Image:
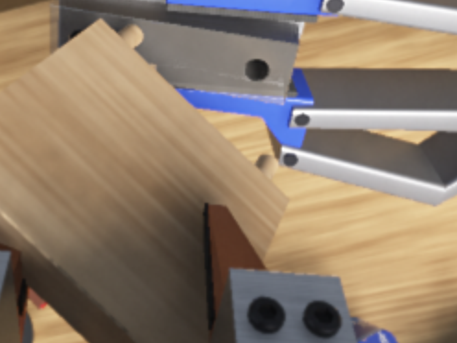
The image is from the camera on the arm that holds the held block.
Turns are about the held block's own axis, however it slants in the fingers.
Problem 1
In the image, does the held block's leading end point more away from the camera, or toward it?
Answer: away
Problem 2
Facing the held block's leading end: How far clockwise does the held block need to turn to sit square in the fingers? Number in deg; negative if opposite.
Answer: 31
